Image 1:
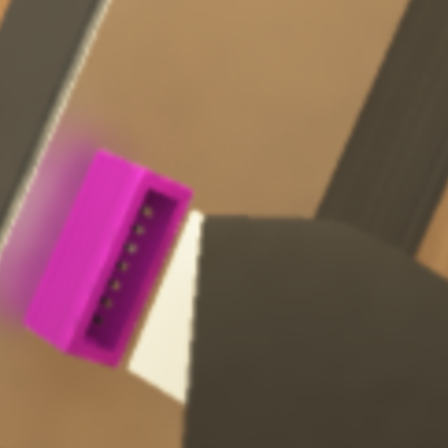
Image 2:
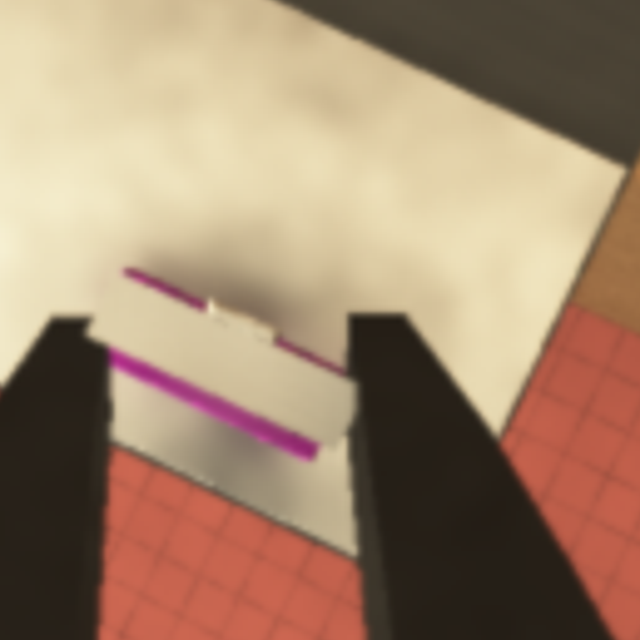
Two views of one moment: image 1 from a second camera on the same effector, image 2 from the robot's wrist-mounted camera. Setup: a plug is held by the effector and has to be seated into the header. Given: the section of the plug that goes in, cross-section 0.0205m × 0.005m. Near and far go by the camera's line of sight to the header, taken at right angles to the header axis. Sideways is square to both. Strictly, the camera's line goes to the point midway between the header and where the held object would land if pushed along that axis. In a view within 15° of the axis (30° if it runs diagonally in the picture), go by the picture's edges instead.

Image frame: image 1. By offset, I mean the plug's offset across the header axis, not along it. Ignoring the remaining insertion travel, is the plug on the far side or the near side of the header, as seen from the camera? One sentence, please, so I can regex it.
It is on the far side.
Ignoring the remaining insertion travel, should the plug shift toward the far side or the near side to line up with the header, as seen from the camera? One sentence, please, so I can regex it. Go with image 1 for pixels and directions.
It should shift toward the near side.
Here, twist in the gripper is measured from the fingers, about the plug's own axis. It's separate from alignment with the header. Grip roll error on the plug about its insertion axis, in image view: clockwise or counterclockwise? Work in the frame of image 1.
clockwise
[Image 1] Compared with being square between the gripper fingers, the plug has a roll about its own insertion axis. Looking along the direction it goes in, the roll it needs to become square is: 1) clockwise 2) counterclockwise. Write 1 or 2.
2
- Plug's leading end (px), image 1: (173, 293)
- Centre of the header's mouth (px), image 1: (130, 270)
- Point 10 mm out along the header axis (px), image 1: (176, 296)
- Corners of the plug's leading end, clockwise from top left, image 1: (190, 210), (219, 221), (156, 375), (126, 367)
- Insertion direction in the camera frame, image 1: [-0.57, -0.28, 0.77]
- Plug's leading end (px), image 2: (228, 353)
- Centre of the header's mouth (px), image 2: (218, 365)
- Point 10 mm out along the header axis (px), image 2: (217, 372)
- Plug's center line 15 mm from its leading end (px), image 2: (226, 358)
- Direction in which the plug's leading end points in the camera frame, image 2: [0.02, 0.03, 1.00]
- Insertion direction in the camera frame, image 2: [0.01, 0.00, 1.00]
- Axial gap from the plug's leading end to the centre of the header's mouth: 0.7 cm
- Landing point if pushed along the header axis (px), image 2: (228, 349)
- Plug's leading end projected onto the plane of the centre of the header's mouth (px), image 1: (140, 276)
